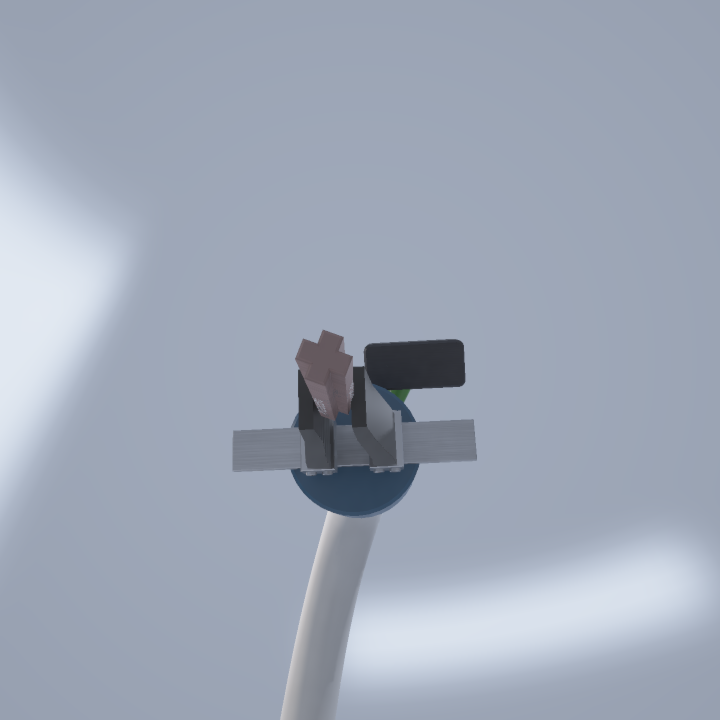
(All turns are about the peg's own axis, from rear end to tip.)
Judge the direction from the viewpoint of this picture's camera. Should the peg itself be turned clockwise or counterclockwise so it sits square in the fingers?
counterclockwise

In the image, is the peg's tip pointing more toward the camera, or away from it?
toward

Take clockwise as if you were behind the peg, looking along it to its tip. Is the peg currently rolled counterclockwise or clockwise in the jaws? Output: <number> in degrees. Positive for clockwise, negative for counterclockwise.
-22.5

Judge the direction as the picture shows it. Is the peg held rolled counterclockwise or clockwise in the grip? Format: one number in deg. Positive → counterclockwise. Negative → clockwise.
-22.5
